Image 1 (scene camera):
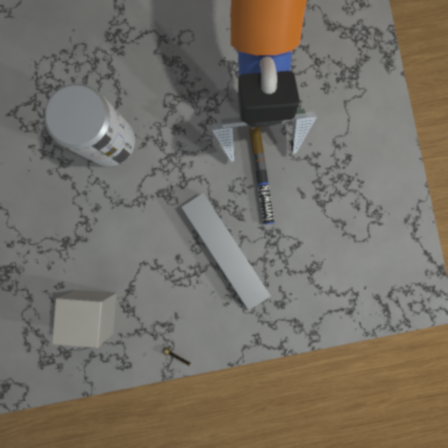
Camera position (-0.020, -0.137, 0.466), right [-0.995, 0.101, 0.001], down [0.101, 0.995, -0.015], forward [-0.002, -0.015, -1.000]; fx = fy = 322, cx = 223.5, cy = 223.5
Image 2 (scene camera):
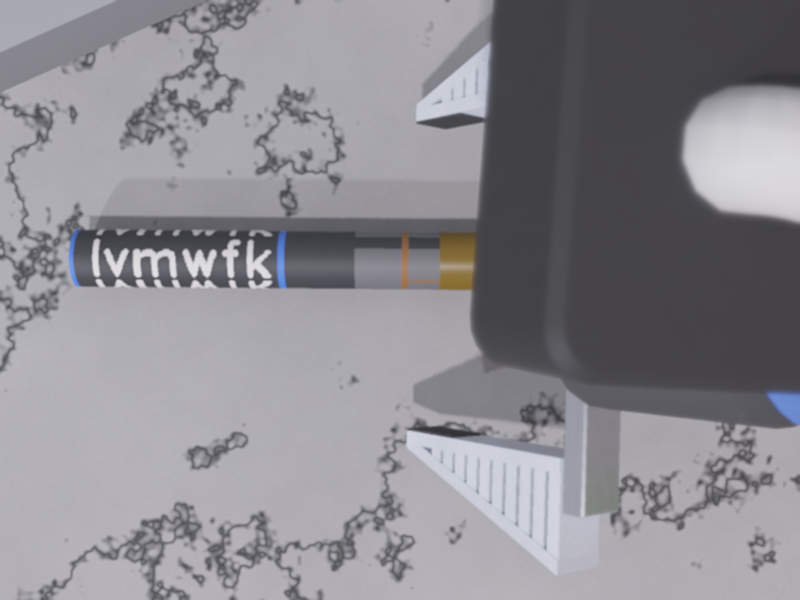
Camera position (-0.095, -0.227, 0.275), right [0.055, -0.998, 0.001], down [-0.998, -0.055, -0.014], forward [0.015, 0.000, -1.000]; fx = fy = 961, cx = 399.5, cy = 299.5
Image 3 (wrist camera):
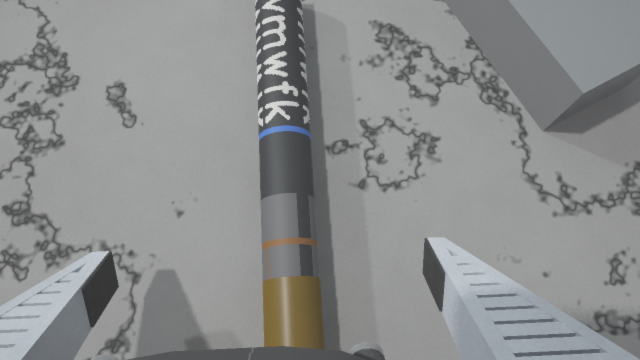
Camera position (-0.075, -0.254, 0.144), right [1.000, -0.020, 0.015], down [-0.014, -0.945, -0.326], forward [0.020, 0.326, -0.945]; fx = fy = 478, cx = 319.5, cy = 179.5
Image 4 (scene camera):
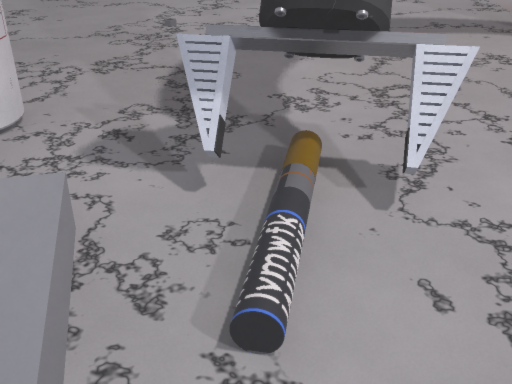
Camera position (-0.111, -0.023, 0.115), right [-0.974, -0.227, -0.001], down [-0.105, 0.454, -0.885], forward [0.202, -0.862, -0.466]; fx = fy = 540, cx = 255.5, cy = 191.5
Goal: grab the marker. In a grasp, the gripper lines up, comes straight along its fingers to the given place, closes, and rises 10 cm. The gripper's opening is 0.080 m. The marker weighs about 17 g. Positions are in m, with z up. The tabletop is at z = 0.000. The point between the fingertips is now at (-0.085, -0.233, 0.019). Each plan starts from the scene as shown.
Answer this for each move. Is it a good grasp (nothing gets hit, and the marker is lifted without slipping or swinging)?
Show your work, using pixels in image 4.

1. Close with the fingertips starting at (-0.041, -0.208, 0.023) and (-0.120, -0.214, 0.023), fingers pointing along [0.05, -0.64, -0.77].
Open fingertips: (189, 167) and (393, 180)
Their height above the table: 0.023 m
Way in: clear.
Between the pads: nothing. They close 0.005 m short of it.
Answer: No.

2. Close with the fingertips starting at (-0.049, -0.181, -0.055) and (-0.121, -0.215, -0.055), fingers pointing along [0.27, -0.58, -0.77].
Open fingertips: (197, 362) and (374, 335)
Their height above the table: -0.055 m
Way in: a finger hits the table at (468, 315).
Answer: No.

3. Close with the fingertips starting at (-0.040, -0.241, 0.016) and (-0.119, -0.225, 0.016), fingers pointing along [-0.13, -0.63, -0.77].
Open fingertips: (213, 150) and (387, 182)
Their height above the table: 0.016 m
Way in: clear.
The fingers overlap it by 0.004 m from their tips.
They meet a corner or a slope.
That's too steep for friction to hold.
Answer: No.

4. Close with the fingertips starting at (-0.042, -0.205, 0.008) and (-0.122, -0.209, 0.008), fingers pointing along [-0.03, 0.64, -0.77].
Open fingertips: (191, 203) and (392, 221)
Their height above the table: 0.008 m
Way in: clear.
The fingers overlap it by 0.015 m from their tips.
Width at the pads: 0.015 m
Once gripped, the pads press on it head-on.
Weight: about 17 g
Center of mass: (288, 212)
The pads can hold that.
Answer: Yes.

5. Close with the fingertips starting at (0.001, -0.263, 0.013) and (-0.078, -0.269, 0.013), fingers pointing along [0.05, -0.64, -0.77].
Open fingertips: (148, 132) and (304, 141)
Their height above the table: 0.013 m
Way in: a finger hits the marker at (303, 143).
Answer: No.
